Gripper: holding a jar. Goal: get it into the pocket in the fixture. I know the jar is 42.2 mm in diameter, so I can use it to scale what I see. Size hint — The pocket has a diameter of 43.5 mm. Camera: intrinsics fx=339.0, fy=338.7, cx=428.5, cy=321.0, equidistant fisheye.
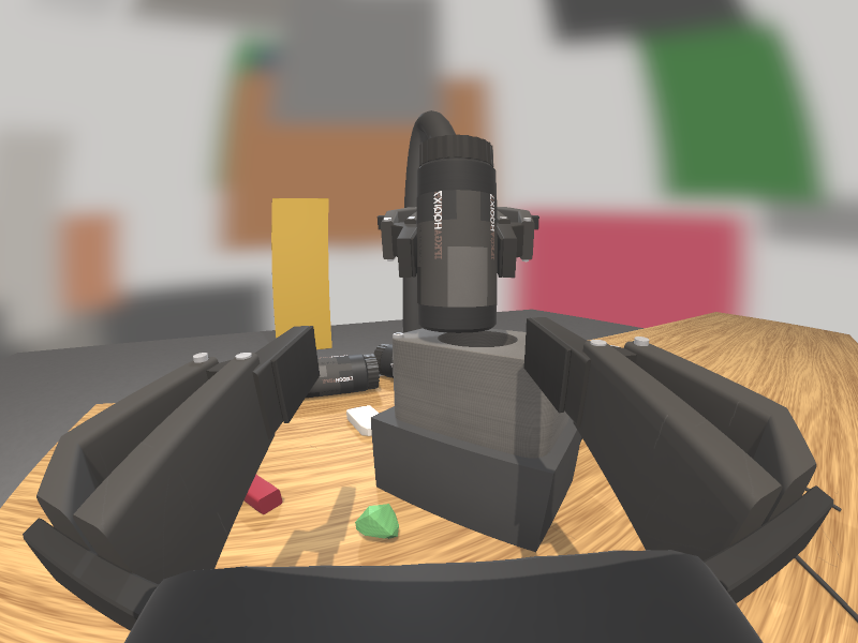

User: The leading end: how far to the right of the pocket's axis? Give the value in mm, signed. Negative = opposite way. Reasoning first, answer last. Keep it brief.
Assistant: Leading end at x=457, y=326, pocket at x=477, y=338
Gap along the axis ≈ 6.3 mm
Pushed straight in, it lands at x=456, y=337
Its miss has a component of 20.8 px left
Scale that way ≈ 1.85 px/mm
Offset = 20.8 / 1.85 = 11.2 mm
Answer: -11.2
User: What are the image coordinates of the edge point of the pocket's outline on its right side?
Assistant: x=517, y=338
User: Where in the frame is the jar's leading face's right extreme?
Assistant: x=492, y=326
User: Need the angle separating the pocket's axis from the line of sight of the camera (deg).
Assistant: 78°
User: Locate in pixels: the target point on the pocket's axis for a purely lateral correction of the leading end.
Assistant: x=477, y=326
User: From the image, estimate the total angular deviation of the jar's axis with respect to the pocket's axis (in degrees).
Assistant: 0°
